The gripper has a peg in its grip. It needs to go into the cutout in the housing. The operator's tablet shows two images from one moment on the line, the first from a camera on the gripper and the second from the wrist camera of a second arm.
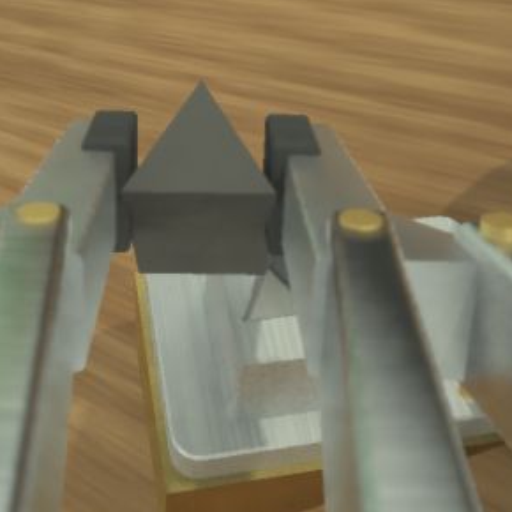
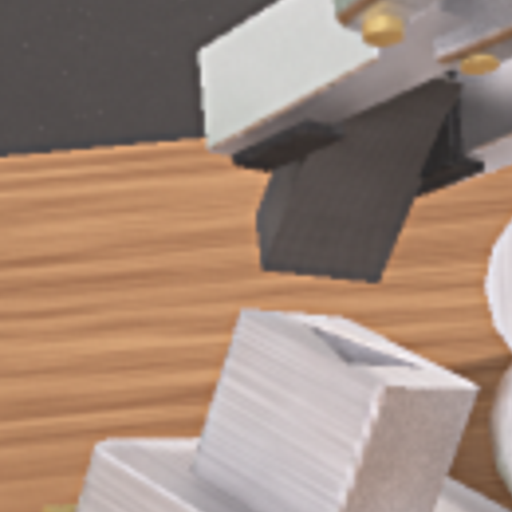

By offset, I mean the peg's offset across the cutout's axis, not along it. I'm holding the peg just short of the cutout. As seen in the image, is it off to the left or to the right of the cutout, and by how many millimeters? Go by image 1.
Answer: To the left, 17 mm
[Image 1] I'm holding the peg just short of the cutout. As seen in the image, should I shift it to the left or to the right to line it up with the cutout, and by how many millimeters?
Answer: To the right, 17 mm
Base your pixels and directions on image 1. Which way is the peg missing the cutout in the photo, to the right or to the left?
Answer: It's missing it to the left.
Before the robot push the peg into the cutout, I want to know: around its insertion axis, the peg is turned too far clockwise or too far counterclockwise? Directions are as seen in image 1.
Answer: Too far clockwise
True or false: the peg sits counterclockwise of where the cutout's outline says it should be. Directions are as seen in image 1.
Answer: False.
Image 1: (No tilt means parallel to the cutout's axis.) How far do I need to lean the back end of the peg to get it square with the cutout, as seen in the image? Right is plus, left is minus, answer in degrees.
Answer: 2°
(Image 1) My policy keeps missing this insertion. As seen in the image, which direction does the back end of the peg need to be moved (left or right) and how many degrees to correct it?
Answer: Right, 2 degrees
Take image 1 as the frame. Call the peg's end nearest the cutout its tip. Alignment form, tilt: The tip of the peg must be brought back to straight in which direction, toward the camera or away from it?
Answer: The tip must be brought back 10° toward the camera.
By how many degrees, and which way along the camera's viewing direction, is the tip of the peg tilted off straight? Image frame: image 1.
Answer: 10° away from the camera
